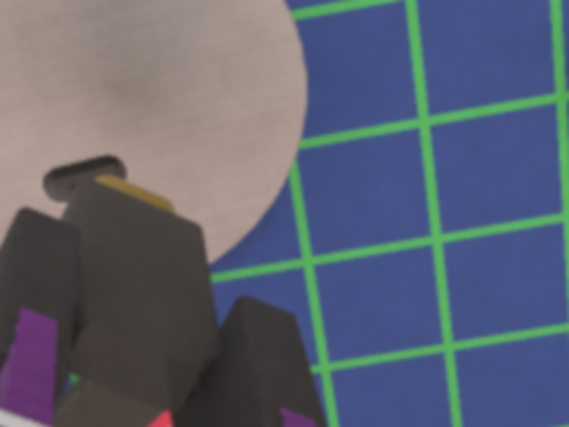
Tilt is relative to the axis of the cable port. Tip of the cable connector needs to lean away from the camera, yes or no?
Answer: No

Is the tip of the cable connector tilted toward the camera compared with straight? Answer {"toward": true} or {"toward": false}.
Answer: {"toward": false}

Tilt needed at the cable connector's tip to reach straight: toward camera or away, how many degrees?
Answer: Toward, 3°

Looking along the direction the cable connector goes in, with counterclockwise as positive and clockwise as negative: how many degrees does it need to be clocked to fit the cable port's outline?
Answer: 40°

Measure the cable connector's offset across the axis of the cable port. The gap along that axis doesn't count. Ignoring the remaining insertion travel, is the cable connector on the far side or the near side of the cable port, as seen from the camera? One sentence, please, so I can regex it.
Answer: It is on the near side.

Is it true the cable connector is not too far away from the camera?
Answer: Yes

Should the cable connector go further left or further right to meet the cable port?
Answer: left
